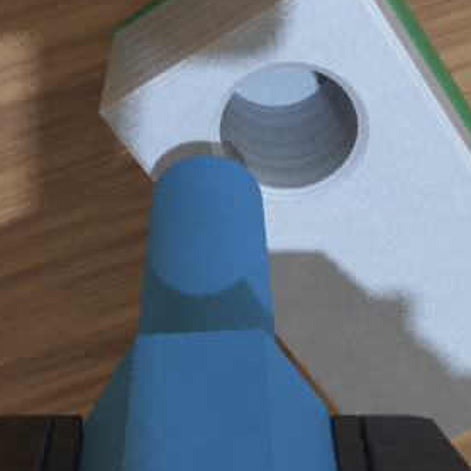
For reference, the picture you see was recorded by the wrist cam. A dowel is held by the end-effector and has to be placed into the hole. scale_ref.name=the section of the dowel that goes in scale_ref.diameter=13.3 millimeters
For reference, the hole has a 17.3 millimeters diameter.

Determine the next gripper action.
Shift the dowel 10.6 mm to the right and 4.2 mm nearer to the camera. Then slide it straight in.
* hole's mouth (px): (289, 134)
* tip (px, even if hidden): (206, 198)
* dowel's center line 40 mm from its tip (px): (206, 454)
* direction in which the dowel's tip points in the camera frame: [0.00, -0.44, 0.90]
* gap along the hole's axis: 6.7 mm
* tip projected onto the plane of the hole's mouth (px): (206, 170)
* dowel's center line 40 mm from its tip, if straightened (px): (206, 454)
